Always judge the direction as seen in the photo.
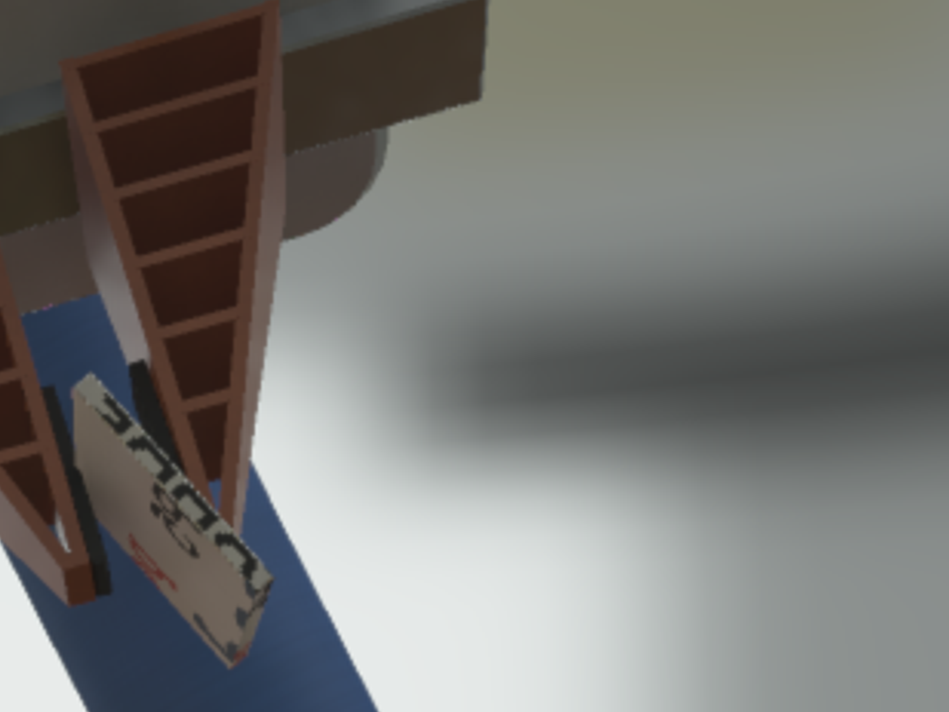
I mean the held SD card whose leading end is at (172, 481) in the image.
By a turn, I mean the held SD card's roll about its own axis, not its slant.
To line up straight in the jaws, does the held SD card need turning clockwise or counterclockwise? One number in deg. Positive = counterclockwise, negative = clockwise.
-26
